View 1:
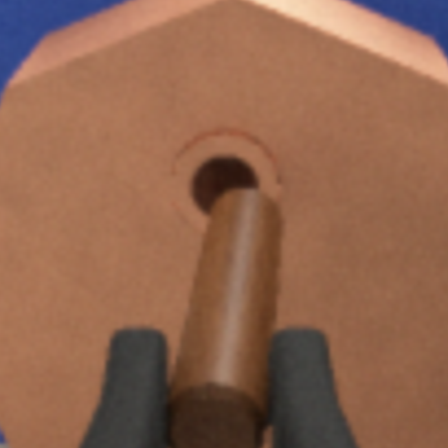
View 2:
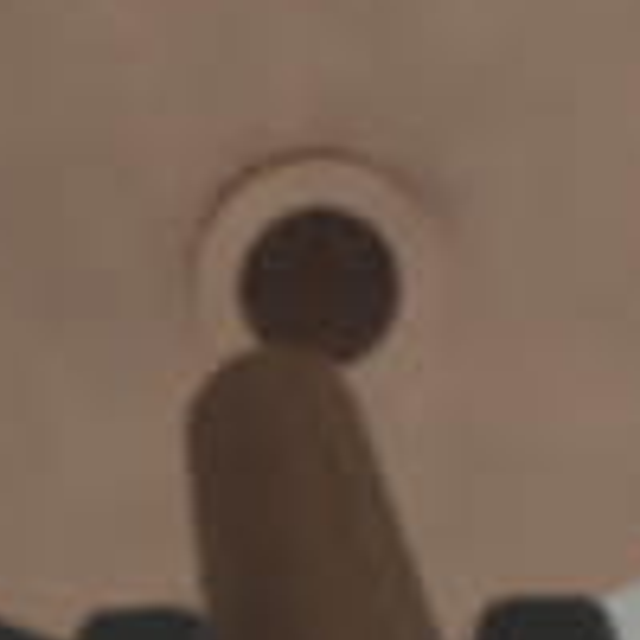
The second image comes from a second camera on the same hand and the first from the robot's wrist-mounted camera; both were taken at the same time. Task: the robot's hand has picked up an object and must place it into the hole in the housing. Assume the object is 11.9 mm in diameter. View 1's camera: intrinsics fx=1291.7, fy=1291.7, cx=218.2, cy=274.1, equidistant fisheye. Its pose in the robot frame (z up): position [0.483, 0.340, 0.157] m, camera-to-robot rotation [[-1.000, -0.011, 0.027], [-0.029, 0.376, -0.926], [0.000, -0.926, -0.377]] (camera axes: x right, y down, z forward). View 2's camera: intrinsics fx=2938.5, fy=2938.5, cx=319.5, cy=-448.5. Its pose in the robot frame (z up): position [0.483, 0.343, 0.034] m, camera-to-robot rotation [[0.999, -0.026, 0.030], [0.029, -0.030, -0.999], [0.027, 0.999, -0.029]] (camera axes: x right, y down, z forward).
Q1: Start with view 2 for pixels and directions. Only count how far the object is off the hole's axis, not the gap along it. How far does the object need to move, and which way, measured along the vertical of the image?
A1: 4 mm toward the top

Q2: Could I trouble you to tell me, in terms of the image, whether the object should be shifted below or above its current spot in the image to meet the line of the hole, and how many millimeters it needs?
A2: Above, 4 mm

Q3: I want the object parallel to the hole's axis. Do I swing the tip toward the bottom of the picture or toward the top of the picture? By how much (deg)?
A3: Up, 1°
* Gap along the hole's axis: 27 mm
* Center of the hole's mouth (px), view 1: (225, 188)
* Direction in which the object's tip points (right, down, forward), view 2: [-0.07, 0.05, 1.00]
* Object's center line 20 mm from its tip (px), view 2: (292, 515)
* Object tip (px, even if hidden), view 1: (246, 220)
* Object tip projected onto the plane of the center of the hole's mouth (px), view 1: (247, 170)

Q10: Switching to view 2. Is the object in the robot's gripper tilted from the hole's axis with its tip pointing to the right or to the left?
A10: Left

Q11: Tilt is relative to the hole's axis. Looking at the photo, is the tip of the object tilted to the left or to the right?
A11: To the left.
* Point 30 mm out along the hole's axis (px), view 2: (332, 389)
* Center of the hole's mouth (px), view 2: (319, 288)
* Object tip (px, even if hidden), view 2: (272, 431)
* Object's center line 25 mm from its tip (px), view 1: (236, 282)
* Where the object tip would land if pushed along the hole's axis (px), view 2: (267, 336)
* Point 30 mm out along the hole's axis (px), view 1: (220, 247)

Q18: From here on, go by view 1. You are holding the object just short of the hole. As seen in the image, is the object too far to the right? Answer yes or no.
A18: Yes
